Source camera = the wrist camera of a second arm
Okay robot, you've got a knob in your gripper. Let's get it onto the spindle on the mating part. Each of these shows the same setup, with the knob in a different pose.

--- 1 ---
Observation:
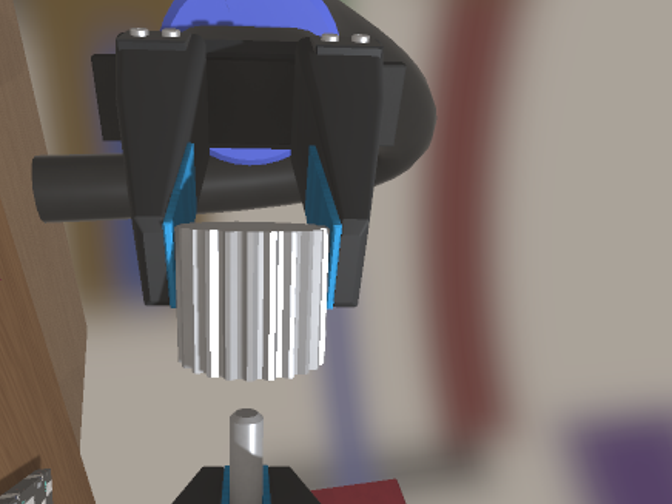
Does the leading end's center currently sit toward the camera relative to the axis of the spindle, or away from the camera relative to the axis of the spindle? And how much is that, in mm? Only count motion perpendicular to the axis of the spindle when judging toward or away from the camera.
toward, 1.3 mm

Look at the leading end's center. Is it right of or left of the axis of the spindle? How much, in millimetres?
right, 0.8 mm
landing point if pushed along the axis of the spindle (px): (251, 416)
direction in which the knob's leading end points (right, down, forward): [-0.02, 0.97, 0.24]
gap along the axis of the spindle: 10.0 mm

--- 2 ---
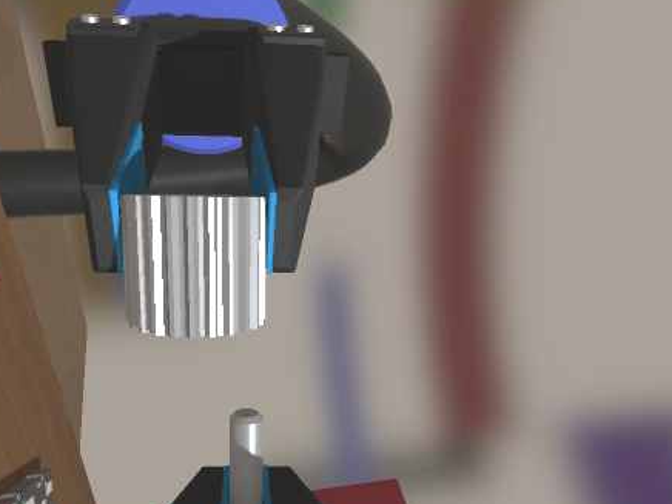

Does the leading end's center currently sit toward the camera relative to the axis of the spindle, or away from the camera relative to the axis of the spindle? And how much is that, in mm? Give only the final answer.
away, 6.1 mm

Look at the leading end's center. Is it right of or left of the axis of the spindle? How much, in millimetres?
left, 7.9 mm
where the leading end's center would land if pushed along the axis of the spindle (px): (198, 399)
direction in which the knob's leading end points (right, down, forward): [-0.02, 0.97, 0.24]
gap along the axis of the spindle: 14.1 mm

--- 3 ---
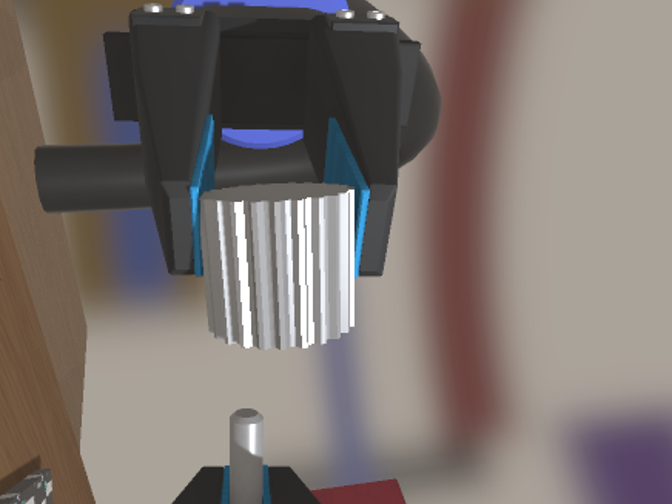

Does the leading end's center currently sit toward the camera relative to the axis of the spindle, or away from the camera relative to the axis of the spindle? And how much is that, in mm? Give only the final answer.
away, 0.4 mm

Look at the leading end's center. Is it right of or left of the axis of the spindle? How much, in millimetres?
right, 5.4 mm
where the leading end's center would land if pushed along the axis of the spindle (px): (279, 412)
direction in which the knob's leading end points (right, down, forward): [0.05, 0.94, 0.34]
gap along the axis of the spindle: 15.2 mm

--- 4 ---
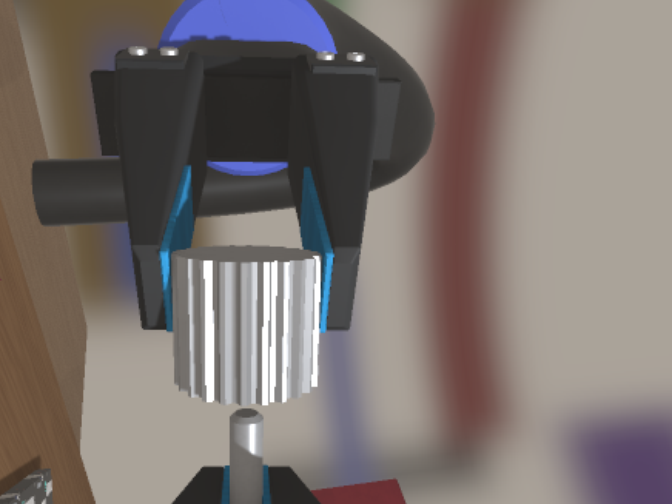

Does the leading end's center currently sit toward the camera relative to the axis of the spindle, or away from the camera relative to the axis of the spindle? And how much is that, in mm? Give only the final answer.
0.0 mm

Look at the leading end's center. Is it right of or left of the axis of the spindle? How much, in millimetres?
0.0 mm
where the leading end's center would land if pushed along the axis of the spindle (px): (246, 412)
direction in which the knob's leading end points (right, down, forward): [-0.02, 0.97, 0.24]
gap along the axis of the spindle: 5.9 mm

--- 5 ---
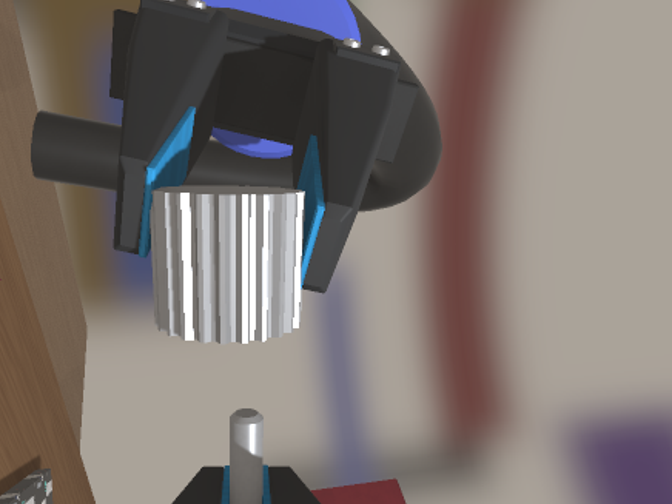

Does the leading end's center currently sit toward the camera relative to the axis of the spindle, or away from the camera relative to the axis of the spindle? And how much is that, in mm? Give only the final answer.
away, 1.2 mm

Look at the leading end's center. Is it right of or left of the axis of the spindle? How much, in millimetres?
left, 2.9 mm
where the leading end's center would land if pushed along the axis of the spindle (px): (228, 410)
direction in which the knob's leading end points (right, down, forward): [-0.02, 0.96, 0.29]
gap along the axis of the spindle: 15.2 mm
